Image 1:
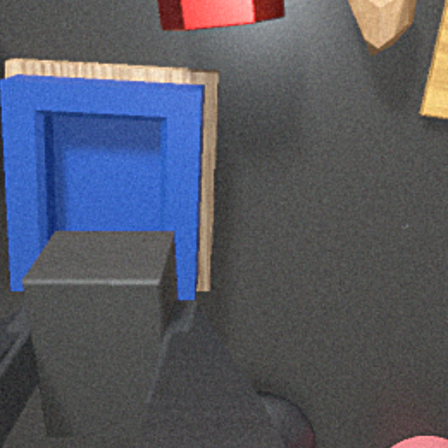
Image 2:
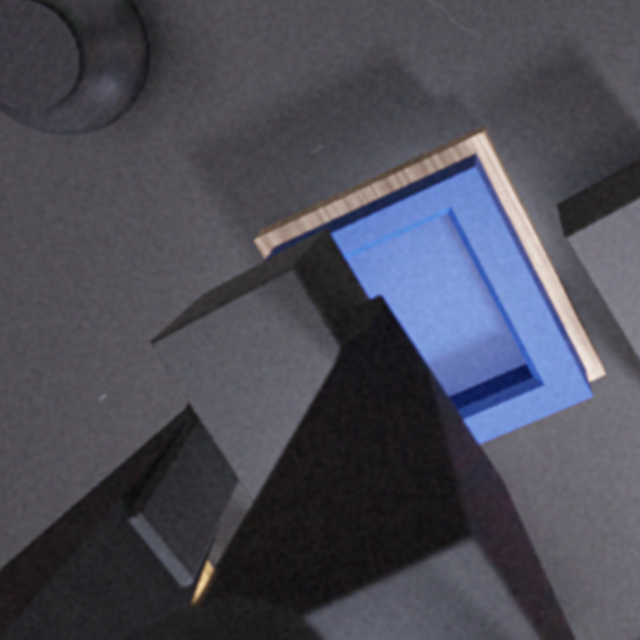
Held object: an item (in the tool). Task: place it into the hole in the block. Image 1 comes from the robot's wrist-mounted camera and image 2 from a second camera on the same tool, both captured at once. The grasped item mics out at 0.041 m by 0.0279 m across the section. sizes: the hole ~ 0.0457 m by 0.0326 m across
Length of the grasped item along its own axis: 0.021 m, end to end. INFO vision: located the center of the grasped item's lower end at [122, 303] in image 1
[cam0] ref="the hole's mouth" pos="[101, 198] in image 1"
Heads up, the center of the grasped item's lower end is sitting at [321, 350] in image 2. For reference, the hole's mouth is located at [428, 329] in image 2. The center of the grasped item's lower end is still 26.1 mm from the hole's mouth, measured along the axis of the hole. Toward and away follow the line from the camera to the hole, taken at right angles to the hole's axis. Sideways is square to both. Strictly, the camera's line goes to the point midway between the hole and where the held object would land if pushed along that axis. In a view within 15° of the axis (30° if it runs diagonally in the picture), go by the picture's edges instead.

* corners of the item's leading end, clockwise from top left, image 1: [58, 231], [172, 231], [180, 369], [76, 369]
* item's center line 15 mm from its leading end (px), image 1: [107, 344]
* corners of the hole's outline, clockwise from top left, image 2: [317, 275], [446, 216], [534, 381], [410, 434]
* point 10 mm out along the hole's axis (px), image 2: [424, 353]
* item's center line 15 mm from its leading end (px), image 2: [297, 389]
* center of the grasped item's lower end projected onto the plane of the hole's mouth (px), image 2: [346, 288]
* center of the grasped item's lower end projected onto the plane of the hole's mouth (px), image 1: [143, 256]
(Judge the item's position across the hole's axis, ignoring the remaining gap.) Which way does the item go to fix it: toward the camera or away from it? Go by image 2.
Away from the camera, 4.7 mm.
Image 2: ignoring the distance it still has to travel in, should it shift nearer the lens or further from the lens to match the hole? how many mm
further from the lens, 4.7 mm
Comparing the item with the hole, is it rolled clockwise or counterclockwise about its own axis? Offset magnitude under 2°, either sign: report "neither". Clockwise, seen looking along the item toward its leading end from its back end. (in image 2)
counterclockwise
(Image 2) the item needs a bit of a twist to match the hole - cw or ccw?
cw
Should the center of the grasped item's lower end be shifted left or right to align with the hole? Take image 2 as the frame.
right
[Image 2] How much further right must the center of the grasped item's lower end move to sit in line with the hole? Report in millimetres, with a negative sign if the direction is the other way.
20.3
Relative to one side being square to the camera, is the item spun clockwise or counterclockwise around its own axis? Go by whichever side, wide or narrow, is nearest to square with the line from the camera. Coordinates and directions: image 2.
clockwise
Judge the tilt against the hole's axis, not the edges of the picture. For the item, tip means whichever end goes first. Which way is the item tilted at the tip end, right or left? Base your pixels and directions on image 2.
Right
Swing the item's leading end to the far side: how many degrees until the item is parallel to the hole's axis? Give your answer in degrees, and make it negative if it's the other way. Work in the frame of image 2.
-4
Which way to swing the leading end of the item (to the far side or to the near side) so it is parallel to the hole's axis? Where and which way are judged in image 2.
near side
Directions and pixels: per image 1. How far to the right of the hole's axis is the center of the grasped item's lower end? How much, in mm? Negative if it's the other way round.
18.4
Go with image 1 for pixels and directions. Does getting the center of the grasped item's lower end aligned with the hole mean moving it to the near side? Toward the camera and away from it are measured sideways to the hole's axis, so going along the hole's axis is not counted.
yes
